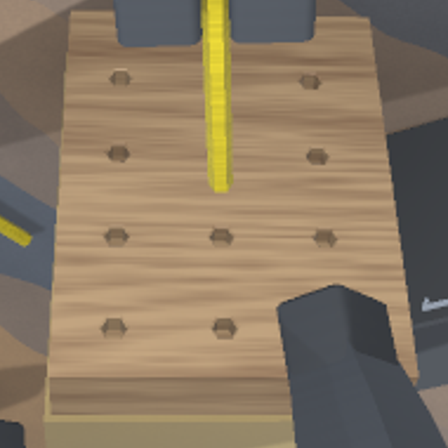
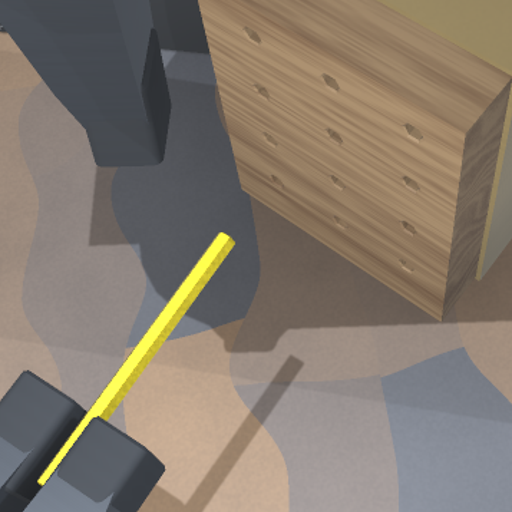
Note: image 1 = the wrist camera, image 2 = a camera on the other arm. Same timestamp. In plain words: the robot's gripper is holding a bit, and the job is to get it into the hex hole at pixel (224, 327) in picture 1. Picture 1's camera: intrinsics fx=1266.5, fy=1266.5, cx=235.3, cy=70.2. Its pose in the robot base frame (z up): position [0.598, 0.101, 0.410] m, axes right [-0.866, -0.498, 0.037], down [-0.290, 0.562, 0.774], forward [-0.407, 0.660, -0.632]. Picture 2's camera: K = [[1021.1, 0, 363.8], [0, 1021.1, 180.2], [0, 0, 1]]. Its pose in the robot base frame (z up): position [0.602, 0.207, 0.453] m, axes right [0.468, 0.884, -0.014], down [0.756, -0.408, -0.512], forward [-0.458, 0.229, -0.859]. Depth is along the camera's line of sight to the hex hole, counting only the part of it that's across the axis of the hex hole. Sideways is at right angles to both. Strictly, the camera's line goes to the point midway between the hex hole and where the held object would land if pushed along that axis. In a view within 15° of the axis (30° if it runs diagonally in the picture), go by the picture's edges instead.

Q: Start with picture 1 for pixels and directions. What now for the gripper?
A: Tilt the bit's tail end 5° right and 3° closer to the camera, pivoting on its tip. Move the bit 3.2 mm right and 5.1 mm closer to the camera. Then slide it straight in.
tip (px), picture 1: [220, 184]
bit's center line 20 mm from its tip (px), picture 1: [217, 81]
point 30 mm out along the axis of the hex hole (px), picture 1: [241, 215]
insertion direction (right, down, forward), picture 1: [-0.08, 0.63, 0.77]
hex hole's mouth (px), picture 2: [330, 83]
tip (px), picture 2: [227, 237]
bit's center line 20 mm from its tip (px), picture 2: [148, 346]
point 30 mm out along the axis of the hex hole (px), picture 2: [205, 216]
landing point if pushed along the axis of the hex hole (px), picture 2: [343, 110]
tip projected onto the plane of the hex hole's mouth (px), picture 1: [207, 294]
